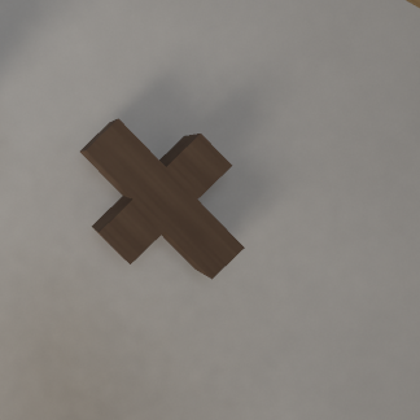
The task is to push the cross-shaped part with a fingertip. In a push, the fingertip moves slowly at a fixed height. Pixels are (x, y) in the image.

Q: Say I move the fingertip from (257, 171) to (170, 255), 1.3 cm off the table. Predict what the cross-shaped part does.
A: It slides, and turns clockwise by about 40° (seen from above).
